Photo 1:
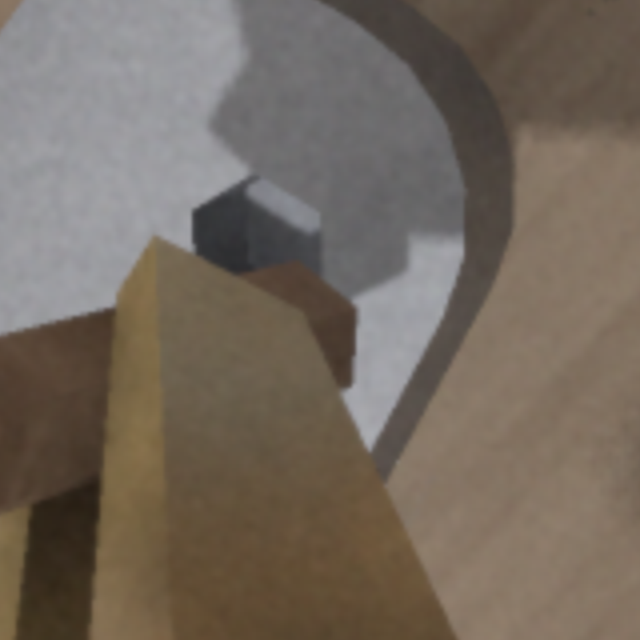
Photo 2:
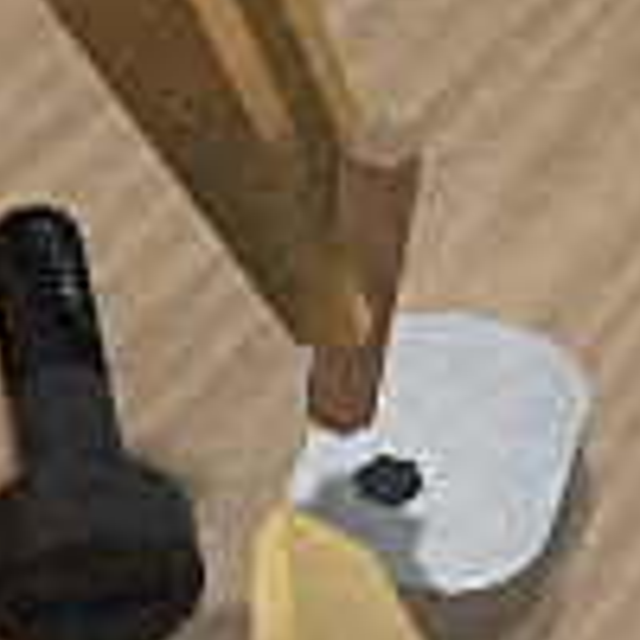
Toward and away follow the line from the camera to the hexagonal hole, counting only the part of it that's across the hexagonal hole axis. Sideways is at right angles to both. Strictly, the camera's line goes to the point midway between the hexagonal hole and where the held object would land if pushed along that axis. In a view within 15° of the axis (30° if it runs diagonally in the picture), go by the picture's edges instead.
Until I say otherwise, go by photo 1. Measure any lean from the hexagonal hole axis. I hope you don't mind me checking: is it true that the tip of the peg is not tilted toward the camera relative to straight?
No

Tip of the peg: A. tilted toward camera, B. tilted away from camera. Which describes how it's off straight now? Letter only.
A

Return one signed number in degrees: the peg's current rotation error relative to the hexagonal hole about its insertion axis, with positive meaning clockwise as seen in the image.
5

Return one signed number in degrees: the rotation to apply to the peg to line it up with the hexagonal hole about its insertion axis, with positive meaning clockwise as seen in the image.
-5

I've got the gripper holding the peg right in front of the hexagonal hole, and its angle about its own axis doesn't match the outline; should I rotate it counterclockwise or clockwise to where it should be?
Rotate it 5° counterclockwise.

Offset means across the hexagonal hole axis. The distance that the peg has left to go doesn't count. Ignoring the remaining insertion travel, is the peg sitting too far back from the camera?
No.

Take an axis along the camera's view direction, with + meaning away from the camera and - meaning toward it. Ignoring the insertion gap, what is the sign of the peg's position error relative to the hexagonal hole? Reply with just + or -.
-

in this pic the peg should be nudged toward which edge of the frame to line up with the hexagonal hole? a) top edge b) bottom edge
a

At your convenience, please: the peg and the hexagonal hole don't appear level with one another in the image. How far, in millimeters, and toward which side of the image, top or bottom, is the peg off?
Toward the bottom, 4.6 mm

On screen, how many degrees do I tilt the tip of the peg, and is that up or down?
5°, up
